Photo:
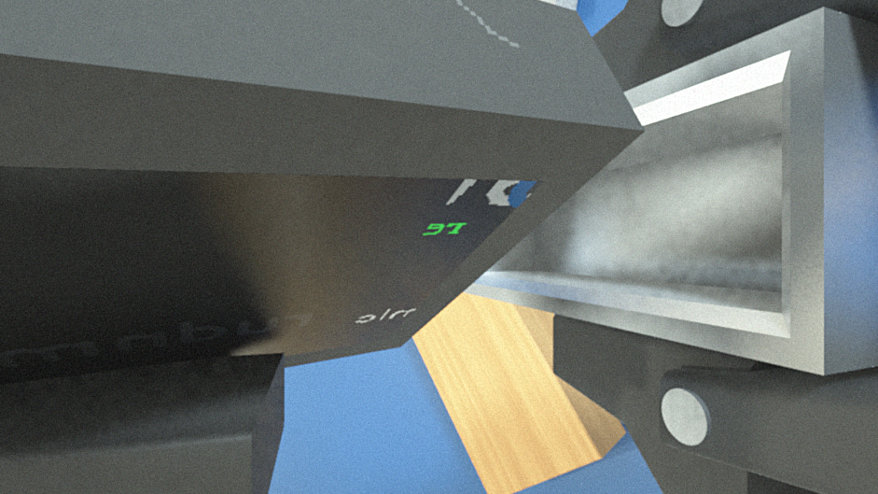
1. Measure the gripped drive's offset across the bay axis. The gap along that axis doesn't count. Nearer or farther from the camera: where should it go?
nearer
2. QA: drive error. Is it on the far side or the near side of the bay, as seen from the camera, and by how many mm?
Far side, 2 mm
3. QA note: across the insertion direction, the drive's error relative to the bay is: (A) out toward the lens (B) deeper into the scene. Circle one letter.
B
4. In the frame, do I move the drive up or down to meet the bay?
up
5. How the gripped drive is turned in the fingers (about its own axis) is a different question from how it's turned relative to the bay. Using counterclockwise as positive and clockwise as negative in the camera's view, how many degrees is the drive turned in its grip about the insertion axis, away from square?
+28°
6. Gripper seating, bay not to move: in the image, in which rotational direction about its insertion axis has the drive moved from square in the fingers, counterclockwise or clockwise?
Counterclockwise
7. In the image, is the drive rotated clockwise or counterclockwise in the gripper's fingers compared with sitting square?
counterclockwise
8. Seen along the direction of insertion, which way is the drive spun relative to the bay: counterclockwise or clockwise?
It's spun counterclockwise.
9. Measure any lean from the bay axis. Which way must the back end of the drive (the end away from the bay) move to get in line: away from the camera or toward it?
Away from the camera
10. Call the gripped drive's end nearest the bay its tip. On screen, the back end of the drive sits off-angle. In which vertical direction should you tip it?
Up
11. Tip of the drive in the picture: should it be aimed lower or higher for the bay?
lower
